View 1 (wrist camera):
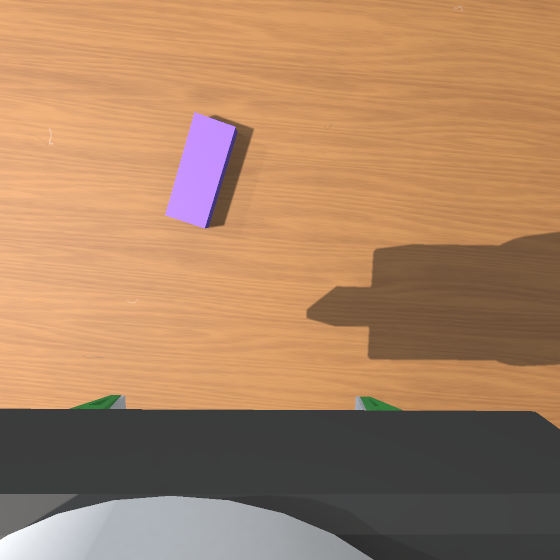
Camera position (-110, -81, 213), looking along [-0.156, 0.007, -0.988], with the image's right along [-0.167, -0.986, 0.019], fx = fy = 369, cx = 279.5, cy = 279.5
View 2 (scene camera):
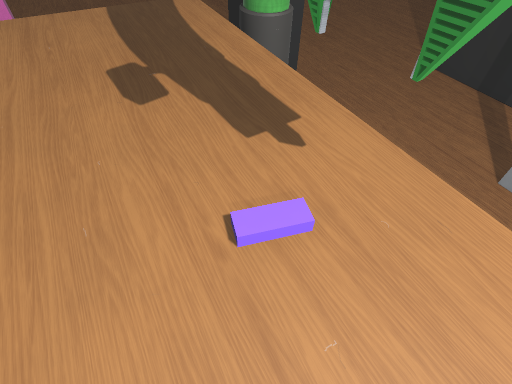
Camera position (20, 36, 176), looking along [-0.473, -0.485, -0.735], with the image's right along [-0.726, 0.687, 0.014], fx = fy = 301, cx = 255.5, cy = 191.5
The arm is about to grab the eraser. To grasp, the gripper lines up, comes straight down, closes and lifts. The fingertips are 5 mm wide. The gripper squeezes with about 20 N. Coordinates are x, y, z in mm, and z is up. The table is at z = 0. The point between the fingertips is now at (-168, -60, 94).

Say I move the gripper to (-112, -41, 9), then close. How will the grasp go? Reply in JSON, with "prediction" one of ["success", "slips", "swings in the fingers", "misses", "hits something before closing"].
{"prediction": "misses"}

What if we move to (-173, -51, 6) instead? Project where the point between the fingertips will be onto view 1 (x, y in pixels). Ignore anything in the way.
(239, 338)

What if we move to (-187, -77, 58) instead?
(293, 395)

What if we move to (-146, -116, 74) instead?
(377, 299)

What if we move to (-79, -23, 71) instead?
(102, 162)

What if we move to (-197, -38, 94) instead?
(193, 488)

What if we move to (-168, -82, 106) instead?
(308, 408)

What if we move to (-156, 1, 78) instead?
(80, 379)

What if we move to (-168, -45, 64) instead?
(210, 374)
